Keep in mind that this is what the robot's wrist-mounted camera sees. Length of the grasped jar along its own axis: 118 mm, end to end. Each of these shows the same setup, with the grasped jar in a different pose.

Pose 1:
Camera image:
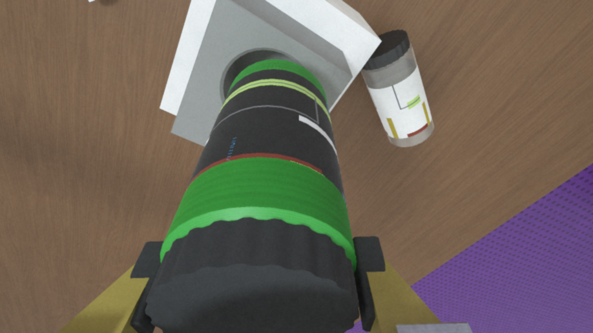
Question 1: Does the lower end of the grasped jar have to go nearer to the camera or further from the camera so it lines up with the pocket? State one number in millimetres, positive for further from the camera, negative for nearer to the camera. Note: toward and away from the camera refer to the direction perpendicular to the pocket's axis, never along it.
7.3

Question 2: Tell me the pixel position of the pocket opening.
[267, 96]

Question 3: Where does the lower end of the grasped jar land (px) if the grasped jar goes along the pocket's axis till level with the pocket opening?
[280, 88]

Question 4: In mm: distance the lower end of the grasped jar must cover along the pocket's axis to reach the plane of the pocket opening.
27.2 mm

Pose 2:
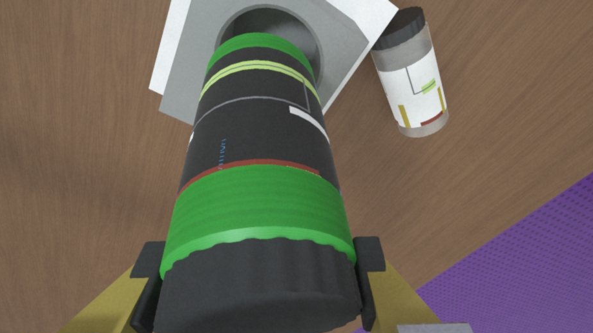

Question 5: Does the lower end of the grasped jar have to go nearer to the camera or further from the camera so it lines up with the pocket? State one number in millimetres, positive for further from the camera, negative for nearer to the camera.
-5.3

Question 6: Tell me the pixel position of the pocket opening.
[269, 66]

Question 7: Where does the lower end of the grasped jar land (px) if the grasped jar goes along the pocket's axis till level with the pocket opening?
[264, 74]

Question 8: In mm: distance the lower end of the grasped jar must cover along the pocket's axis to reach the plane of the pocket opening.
15.8 mm

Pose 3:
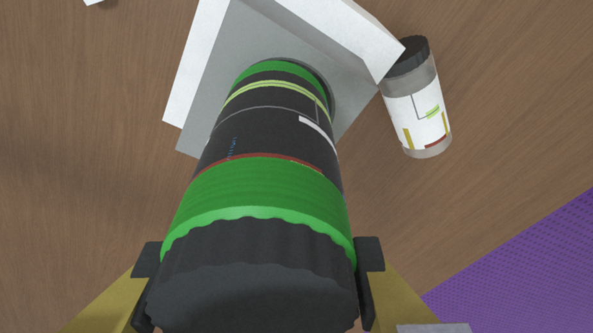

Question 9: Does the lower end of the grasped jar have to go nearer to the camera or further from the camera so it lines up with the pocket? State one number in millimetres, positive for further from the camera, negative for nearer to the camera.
2.5

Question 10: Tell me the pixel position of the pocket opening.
[283, 111]

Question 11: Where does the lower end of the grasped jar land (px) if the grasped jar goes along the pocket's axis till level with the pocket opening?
[278, 106]

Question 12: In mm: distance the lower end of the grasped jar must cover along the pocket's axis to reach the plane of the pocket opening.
3.4 mm

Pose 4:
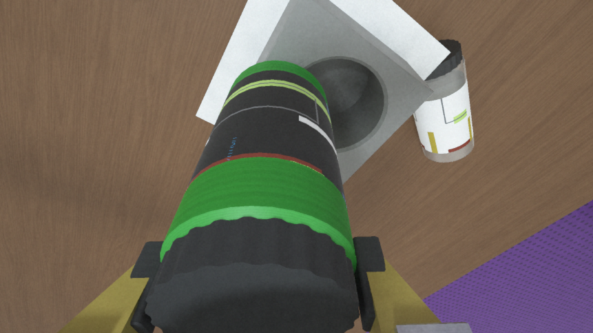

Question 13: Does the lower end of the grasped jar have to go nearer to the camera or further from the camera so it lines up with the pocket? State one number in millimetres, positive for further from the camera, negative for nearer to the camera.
3.5

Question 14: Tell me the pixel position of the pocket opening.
[334, 110]

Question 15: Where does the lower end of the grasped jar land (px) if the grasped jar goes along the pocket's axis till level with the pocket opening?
[278, 108]

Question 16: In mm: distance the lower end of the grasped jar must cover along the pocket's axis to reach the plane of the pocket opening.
0.2 mm
